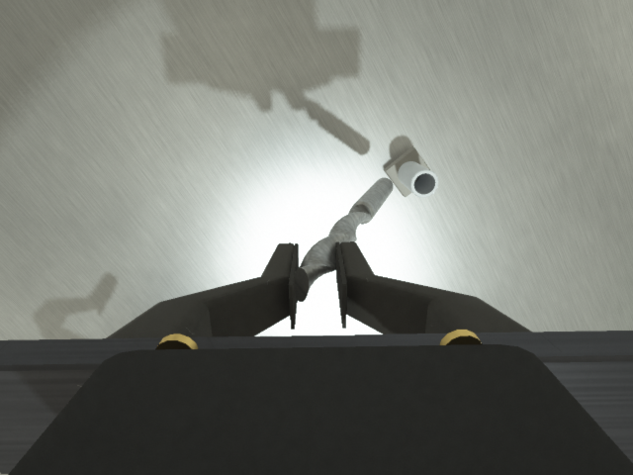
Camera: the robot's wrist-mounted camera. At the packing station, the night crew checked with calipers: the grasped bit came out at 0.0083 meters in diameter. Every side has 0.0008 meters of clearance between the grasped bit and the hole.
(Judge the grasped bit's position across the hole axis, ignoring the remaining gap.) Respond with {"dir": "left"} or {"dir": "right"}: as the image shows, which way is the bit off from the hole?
{"dir": "left"}

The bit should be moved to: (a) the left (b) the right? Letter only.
b

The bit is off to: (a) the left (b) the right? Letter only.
a

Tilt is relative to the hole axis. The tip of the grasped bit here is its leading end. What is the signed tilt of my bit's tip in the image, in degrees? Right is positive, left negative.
20°

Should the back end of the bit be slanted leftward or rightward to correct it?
It should be slanted rightward.
